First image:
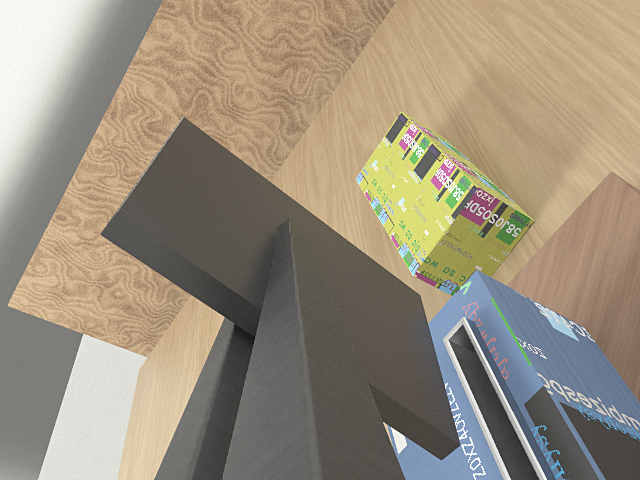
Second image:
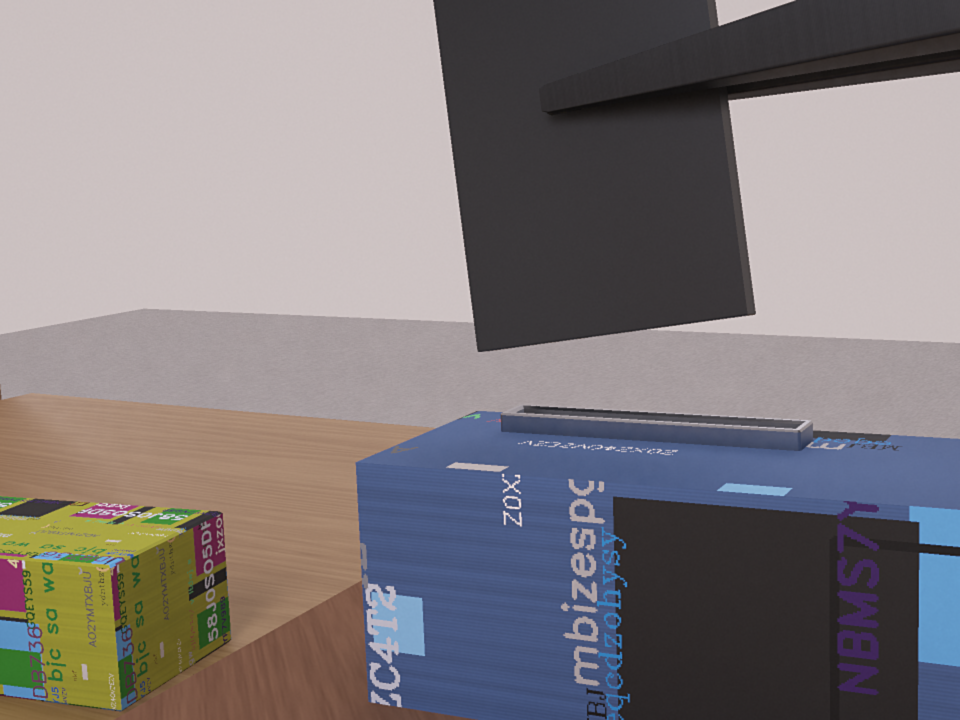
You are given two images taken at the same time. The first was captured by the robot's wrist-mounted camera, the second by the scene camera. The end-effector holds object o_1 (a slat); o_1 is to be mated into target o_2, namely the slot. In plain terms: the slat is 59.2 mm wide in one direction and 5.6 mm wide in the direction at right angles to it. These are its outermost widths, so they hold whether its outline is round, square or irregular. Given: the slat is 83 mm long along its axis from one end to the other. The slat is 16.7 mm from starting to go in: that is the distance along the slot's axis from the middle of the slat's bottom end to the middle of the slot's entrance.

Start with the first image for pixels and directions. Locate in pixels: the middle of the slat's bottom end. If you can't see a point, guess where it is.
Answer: (429, 365)

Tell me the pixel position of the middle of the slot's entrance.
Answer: (490, 409)

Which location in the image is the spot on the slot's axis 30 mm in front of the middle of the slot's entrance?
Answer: (396, 369)

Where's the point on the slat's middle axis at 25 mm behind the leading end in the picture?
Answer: (354, 311)

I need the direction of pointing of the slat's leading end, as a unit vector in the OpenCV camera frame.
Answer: [0.77, 0.57, 0.29]

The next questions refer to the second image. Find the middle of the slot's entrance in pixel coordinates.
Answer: (651, 416)

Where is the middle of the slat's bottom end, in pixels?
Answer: (611, 334)

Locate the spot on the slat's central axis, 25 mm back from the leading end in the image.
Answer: (596, 212)

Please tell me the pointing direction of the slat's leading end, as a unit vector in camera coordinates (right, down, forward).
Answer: [0.13, 0.99, -0.01]

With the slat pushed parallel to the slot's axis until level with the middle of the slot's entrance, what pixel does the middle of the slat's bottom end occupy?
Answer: (613, 414)

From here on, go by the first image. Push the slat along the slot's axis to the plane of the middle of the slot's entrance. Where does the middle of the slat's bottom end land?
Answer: (478, 386)

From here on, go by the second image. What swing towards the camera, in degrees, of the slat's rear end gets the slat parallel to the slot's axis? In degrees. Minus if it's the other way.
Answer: 9

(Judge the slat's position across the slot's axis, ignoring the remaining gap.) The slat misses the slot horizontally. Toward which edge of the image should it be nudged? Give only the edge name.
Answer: right

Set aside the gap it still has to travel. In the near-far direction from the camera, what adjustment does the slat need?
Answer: Move it nearer the camera.

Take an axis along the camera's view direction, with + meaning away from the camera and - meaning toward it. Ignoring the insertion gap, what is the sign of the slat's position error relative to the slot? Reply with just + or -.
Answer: +

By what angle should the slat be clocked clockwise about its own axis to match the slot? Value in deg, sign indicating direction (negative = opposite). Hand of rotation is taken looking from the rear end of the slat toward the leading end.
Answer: 0

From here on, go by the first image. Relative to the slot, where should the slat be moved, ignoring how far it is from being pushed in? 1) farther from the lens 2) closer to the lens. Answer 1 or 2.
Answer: 2

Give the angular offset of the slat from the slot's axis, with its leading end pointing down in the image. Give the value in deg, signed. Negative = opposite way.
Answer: 10
